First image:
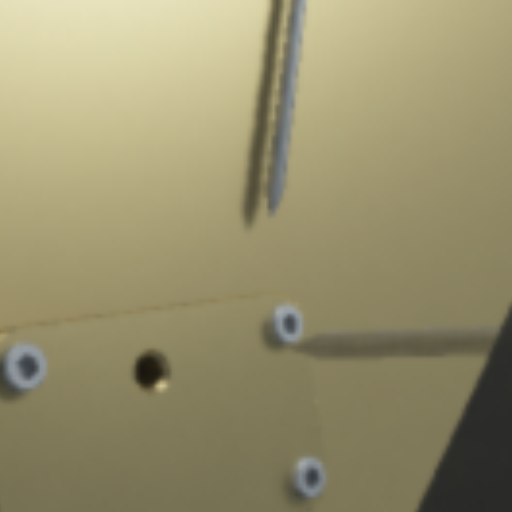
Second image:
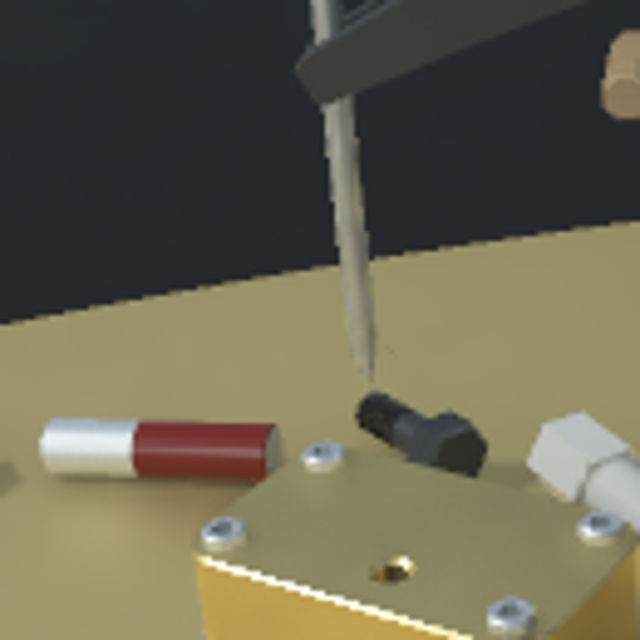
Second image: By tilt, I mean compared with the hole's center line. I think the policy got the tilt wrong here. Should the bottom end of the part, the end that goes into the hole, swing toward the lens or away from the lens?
away

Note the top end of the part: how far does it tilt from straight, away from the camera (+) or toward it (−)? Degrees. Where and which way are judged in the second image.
8°

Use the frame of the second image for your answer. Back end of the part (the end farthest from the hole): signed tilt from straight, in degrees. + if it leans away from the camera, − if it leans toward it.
8°
